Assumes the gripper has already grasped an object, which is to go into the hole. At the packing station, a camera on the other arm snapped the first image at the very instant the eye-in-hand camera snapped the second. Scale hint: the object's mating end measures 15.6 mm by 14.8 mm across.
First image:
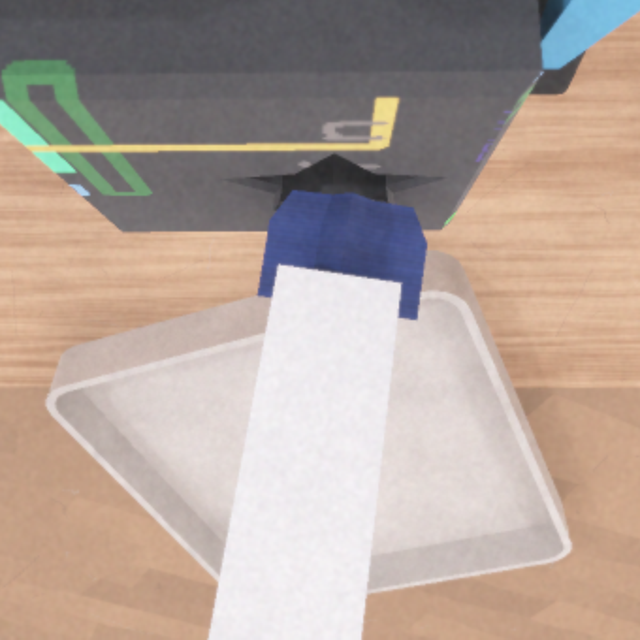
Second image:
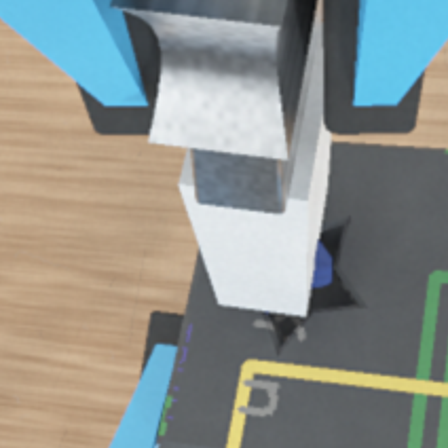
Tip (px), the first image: (353,201)
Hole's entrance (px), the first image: (333,188)
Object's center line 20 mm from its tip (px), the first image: (323,402)
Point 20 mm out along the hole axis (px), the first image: (335,391)
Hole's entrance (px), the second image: (292,274)
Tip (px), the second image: (277,268)
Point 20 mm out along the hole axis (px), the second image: (259,219)
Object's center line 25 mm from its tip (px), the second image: (269,175)
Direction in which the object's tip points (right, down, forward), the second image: [0.00, 0.46, 0.89]
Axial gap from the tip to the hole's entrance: 1.4 mm
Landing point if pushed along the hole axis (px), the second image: (279,272)
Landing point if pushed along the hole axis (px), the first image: (352,188)
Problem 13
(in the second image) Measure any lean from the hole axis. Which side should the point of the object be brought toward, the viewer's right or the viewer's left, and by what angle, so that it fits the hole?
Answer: The viewer's right, 10°
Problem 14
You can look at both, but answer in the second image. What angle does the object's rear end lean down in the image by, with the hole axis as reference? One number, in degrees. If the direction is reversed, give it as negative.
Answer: -6
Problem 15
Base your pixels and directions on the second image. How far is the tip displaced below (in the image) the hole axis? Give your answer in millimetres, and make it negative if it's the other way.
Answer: -0.4
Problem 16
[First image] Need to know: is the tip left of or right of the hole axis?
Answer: Right
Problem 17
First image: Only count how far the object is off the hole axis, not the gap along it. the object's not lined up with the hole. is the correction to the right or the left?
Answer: to the left
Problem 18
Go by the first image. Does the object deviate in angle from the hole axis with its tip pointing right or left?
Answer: Right
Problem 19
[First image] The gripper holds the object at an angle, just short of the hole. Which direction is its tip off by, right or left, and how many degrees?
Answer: Right, 9 degrees
